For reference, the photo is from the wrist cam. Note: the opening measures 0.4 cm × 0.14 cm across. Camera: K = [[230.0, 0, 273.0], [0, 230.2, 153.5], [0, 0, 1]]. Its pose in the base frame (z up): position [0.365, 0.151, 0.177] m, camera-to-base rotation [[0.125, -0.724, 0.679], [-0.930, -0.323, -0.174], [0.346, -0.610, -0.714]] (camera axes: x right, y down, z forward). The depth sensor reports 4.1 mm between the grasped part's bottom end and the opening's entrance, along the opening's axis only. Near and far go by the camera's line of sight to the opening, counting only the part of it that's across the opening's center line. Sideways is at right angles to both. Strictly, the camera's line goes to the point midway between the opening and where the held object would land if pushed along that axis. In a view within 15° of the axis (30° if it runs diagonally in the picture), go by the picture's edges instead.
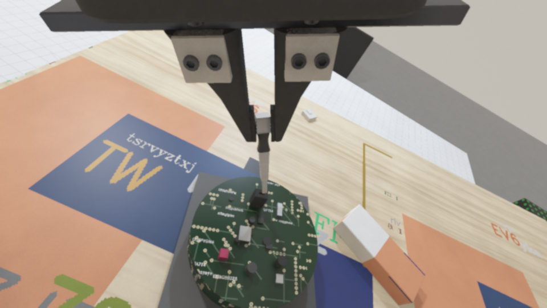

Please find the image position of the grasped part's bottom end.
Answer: x=264, y=192

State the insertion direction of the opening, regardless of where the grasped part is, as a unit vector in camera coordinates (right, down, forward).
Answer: [-0.35, 0.61, 0.71]

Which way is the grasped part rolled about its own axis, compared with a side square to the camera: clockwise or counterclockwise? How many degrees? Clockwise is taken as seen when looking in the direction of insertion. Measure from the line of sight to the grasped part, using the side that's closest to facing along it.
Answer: Hard to tell from this view: somewhere between 29 deg clockwise and 26 deg counterclockwise. A closer look or another angle would help.

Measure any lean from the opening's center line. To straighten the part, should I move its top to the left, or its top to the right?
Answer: Top to the right

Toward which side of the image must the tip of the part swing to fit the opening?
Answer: Left

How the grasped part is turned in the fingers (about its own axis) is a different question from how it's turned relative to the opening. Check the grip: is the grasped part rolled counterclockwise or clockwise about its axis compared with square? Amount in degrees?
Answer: Can't tell exactly from this view: probably between 5 deg counterclockwise and 60 deg counterclockwise. A closer look or another angle would help.

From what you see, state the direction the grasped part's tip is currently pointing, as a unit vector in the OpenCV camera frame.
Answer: [-0.01, 0.77, 0.64]

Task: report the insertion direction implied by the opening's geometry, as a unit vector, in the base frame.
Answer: [0.00, 0.00, -1.00]

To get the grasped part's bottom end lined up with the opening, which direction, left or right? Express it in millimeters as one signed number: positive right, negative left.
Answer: -1

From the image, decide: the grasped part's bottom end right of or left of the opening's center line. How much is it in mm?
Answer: right, 1 mm

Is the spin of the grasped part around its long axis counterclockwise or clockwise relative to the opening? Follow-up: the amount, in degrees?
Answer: Hard to tell from this view: probably between 22 deg clockwise and 34 deg counterclockwise. A closer look or another angle would help.

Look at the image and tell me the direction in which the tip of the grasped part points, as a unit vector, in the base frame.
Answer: [-0.12, -0.35, -0.93]

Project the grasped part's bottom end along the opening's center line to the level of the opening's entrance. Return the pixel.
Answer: x=262, y=195
